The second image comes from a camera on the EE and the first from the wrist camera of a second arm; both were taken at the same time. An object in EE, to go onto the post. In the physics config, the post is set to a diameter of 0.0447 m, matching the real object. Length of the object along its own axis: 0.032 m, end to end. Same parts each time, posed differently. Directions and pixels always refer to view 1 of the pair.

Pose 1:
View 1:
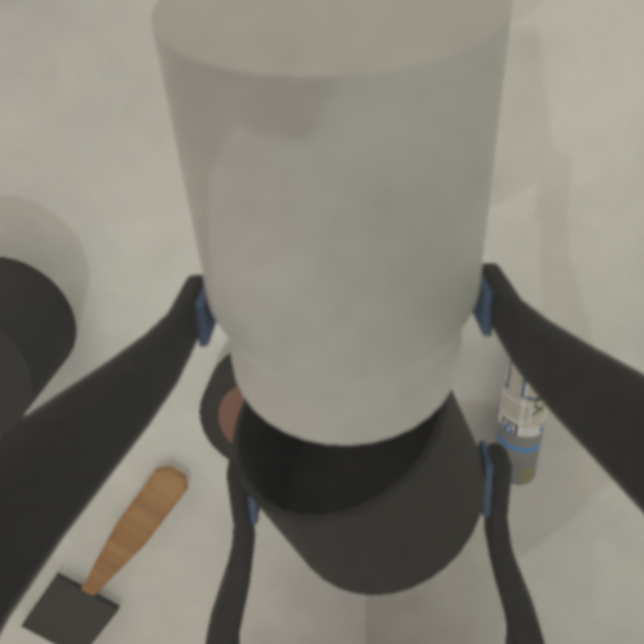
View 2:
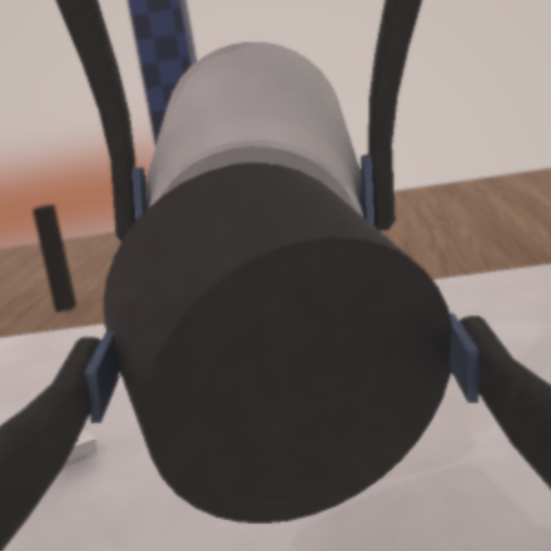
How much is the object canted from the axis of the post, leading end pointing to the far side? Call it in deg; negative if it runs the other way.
0
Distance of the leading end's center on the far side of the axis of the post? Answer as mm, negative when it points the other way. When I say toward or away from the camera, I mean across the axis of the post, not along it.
-0.5
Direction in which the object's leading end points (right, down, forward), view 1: [-0.38, -0.75, -0.55]

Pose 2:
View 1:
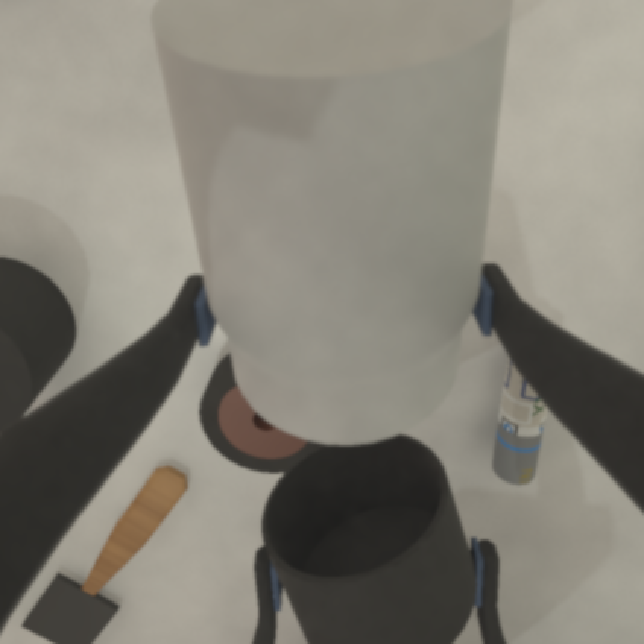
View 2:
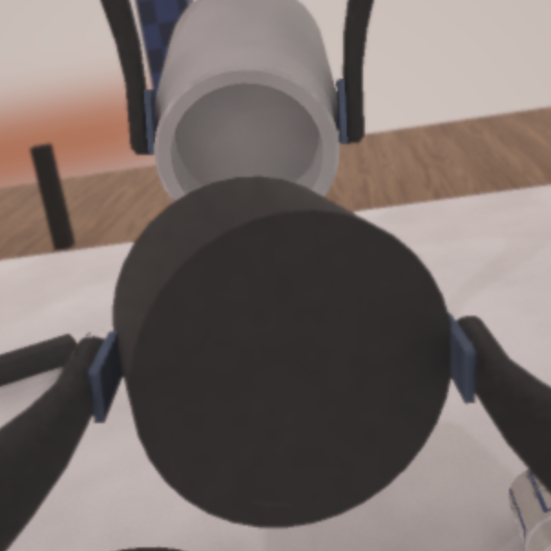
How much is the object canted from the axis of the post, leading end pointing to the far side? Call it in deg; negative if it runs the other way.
16
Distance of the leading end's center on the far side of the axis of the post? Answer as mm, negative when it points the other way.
3.3
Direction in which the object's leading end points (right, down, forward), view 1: [-0.30, -0.90, -0.32]

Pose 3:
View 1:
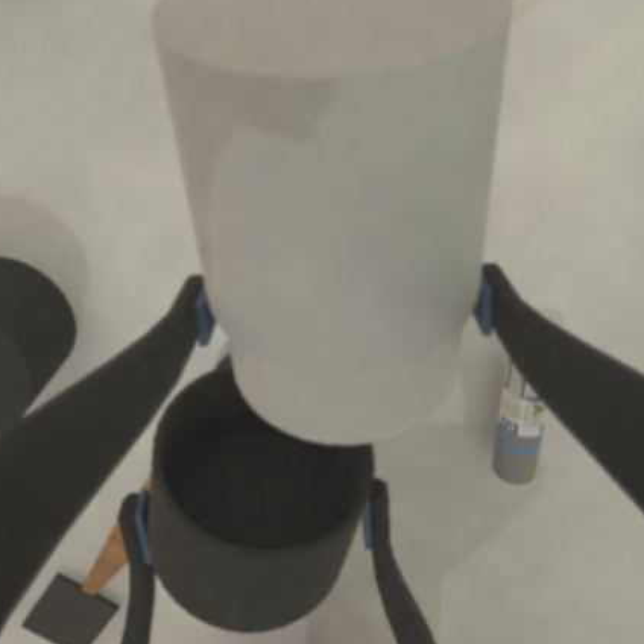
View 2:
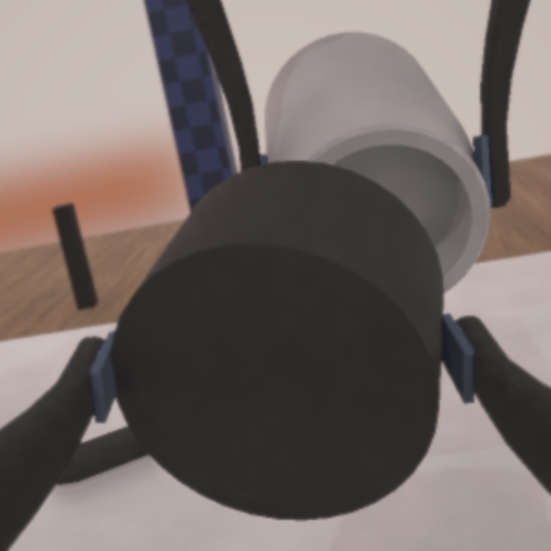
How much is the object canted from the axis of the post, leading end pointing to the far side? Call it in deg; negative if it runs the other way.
0
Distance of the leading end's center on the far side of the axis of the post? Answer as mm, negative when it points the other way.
-1.0
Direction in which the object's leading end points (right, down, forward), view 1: [0.17, -0.81, -0.57]

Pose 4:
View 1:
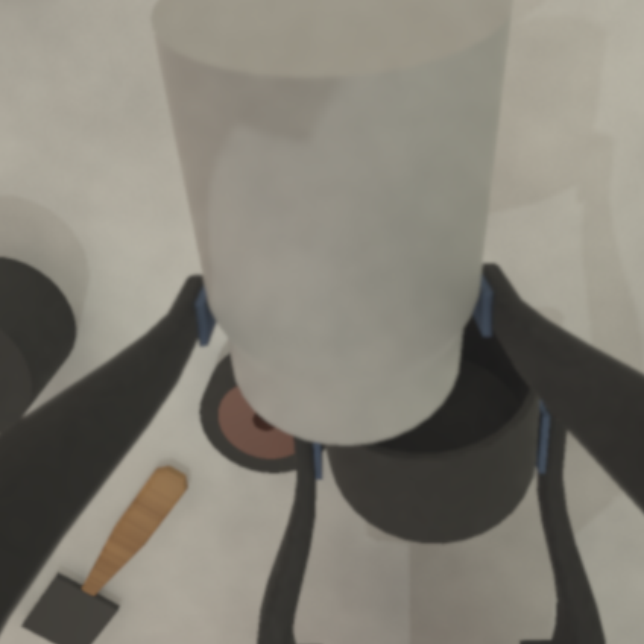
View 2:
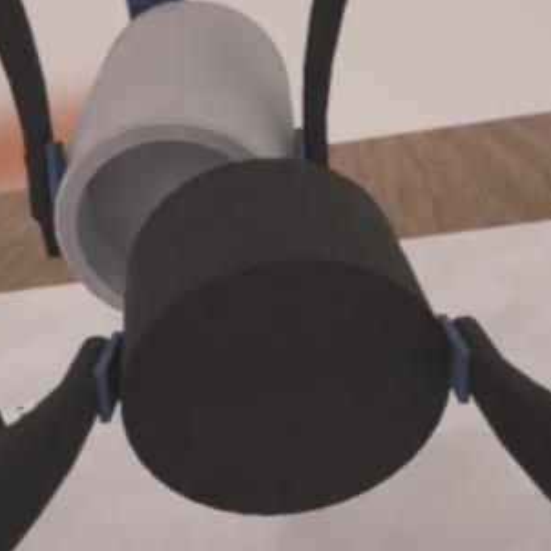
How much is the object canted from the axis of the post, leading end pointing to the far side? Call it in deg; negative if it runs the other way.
-1
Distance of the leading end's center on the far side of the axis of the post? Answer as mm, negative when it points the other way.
7.1
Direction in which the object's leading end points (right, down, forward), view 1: [-0.15, -0.79, -0.60]

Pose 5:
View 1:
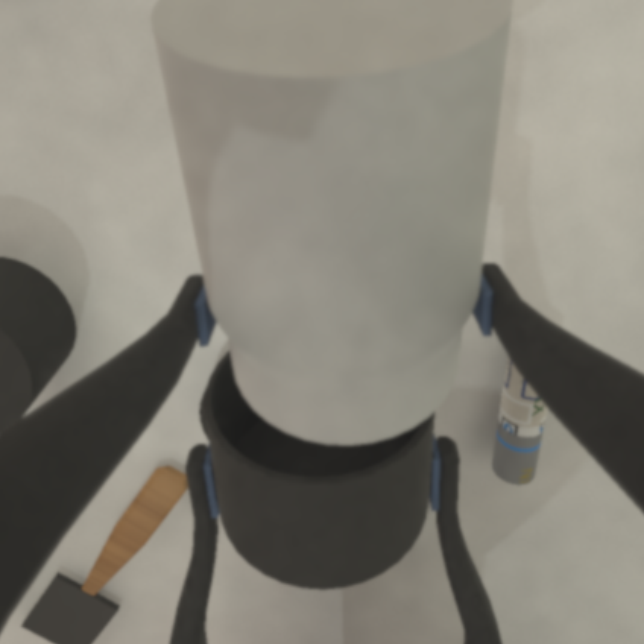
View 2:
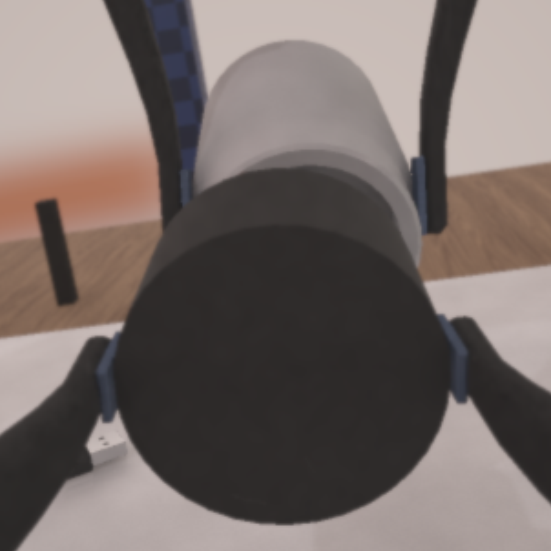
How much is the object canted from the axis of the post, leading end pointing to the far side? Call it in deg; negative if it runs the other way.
8
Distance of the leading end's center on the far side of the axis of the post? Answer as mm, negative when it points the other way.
2.1
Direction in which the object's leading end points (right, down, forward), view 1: [-0.03, -0.88, -0.48]
